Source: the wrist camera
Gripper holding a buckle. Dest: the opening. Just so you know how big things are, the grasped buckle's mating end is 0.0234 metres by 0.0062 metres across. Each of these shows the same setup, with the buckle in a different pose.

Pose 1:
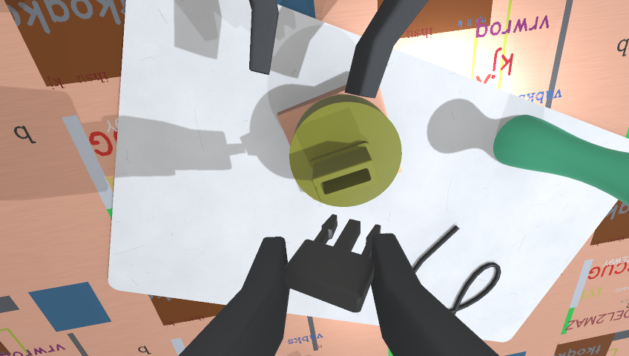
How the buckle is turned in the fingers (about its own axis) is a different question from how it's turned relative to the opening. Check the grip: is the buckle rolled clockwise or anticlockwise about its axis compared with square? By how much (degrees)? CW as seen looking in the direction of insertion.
1° anticlockwise
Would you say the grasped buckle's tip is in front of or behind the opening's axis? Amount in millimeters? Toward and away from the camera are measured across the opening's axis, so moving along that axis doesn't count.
8.8 mm behind
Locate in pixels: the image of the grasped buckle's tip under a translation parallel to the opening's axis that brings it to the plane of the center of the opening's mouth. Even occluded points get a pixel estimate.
(349, 196)
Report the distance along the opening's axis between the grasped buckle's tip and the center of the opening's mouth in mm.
24.2 mm

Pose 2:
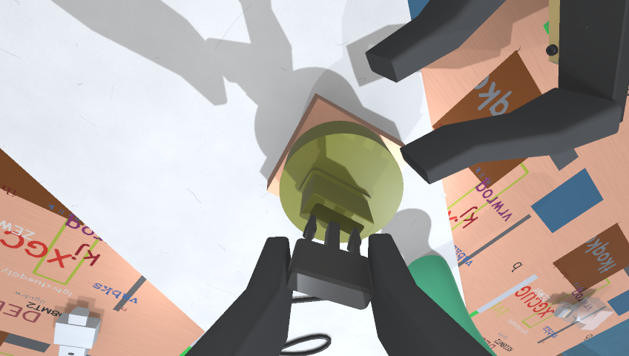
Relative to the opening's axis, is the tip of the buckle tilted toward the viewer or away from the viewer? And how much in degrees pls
3° away
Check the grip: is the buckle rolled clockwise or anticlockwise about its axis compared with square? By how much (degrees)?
19° clockwise
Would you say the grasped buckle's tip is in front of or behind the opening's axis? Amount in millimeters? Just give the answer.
2.6 mm behind
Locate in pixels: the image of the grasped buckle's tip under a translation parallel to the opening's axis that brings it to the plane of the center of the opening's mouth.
(332, 225)
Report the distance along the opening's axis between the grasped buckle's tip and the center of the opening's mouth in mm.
1.1 mm

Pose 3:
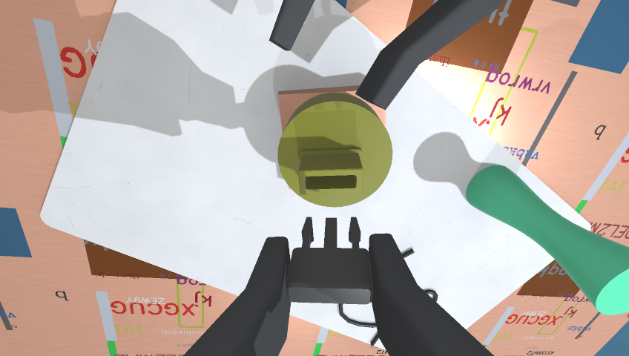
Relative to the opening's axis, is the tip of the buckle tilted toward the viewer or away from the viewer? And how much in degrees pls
3° toward
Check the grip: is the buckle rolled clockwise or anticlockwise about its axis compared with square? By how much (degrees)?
0°
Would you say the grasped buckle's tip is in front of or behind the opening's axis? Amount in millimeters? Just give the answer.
9.0 mm behind
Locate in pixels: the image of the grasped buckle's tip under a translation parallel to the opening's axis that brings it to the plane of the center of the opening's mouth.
(330, 198)
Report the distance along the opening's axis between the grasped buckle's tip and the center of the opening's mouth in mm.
19.6 mm

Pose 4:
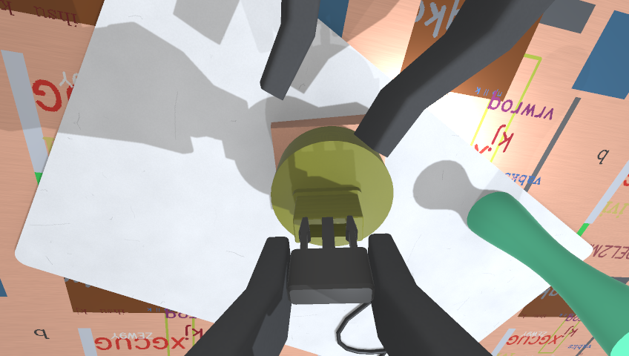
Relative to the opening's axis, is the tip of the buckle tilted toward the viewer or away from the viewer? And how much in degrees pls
4° toward
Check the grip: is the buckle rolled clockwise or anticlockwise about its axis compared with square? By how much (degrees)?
0°
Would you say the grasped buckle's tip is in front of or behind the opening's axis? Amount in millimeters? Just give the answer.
5.5 mm in front
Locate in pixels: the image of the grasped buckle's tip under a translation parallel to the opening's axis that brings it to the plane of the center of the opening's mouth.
(327, 220)
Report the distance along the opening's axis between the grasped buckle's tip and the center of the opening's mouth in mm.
1.3 mm

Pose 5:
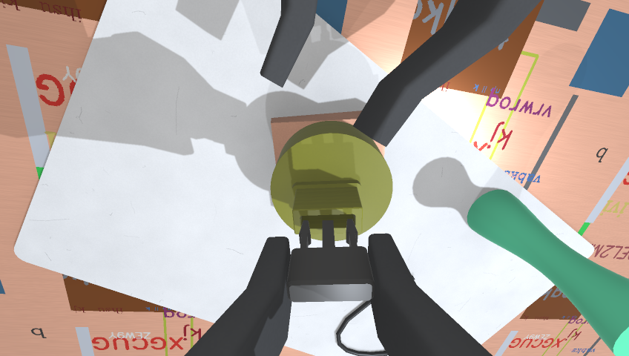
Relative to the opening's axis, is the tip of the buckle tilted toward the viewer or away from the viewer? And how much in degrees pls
0°
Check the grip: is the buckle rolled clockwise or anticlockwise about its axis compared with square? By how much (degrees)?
0°
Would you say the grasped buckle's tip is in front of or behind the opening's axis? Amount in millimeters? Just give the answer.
0.0 mm
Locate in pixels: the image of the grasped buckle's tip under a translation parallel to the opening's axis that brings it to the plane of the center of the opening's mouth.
(327, 221)
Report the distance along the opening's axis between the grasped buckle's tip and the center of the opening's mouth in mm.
3.0 mm

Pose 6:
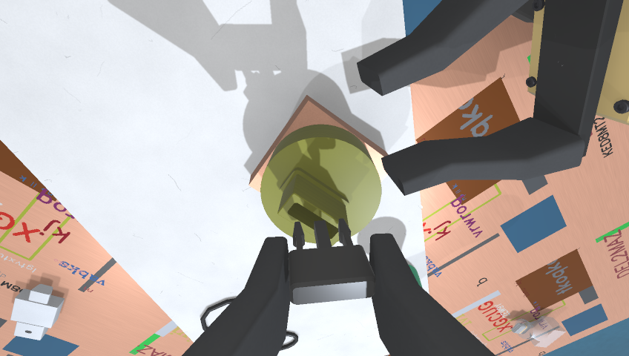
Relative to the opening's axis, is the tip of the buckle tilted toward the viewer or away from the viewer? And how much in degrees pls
0°
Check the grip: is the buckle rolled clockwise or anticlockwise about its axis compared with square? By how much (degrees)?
3° clockwise
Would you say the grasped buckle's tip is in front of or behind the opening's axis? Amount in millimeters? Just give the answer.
0.1 mm in front
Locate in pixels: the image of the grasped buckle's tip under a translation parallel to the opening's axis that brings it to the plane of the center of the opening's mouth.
(319, 221)
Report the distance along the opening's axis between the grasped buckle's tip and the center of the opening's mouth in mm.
3.5 mm

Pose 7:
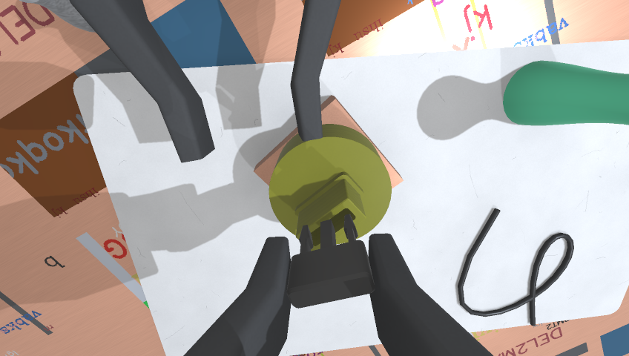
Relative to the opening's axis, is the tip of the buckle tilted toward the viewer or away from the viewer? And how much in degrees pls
0°
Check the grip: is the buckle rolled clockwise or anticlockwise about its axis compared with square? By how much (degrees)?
15° anticlockwise
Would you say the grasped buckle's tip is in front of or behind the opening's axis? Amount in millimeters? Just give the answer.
2.5 mm in front
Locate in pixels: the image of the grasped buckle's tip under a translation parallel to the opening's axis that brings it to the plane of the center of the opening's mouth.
(327, 223)
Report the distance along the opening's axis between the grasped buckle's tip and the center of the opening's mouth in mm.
1.9 mm
